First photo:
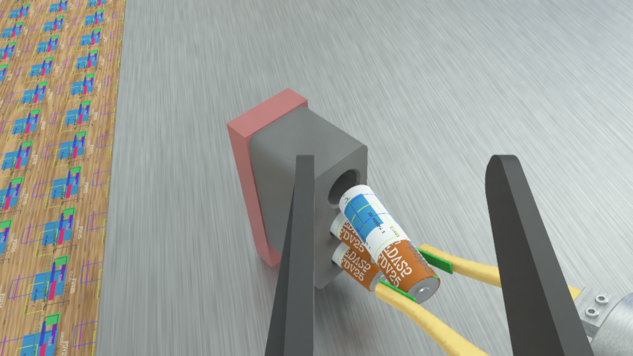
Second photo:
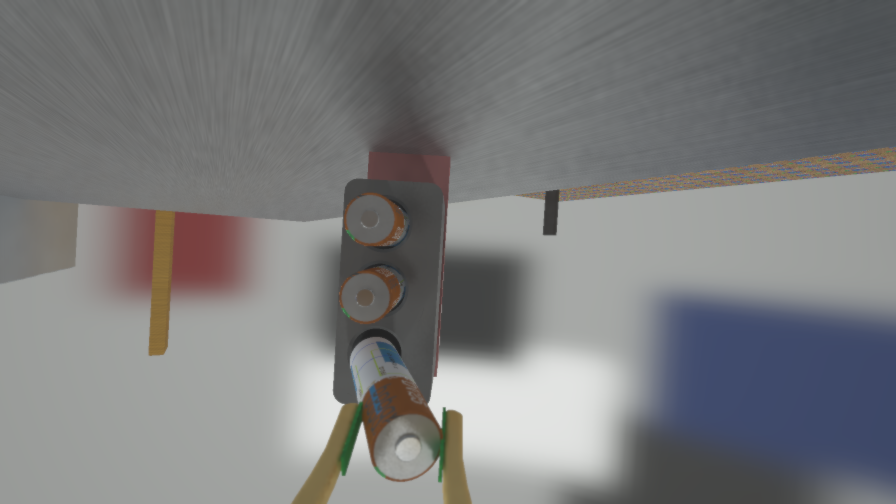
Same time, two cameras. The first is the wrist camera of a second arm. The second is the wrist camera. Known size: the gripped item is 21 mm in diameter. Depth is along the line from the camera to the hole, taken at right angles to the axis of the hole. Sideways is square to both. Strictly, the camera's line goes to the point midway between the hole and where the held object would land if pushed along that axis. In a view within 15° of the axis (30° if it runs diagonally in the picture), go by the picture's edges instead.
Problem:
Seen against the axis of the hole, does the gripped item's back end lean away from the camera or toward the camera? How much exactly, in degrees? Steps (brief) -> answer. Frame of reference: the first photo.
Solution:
If it were straight, the gripped item would be seen about 63° from end-on
It's seen about 50° from end-on
Its back end leans 63 - 50 = 13° toward the camera, so its tip points away from the camera
So: 13 degrees toward
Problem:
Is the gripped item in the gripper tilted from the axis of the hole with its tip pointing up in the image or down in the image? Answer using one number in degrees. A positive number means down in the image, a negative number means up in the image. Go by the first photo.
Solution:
-14
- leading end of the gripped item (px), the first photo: x=355, y=199
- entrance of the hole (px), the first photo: x=344, y=188
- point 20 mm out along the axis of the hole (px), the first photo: x=369, y=207
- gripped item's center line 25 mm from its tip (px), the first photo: x=376, y=228
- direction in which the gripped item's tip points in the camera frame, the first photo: [-0.40, -0.60, 0.69]
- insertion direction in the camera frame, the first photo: [-0.68, -0.50, 0.54]
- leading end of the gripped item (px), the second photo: x=374, y=359
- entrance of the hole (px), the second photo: x=375, y=354
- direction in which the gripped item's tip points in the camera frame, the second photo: [-0.31, -0.09, 0.95]
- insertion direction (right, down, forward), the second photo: [0.01, -0.01, 1.00]
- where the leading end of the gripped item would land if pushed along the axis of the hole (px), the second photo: x=378, y=353
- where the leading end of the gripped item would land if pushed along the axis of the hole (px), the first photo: x=343, y=190
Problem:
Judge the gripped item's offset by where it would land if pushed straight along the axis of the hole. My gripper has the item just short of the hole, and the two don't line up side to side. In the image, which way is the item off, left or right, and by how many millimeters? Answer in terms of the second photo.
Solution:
Right, 1.1 mm
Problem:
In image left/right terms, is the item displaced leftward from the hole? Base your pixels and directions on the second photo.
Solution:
No
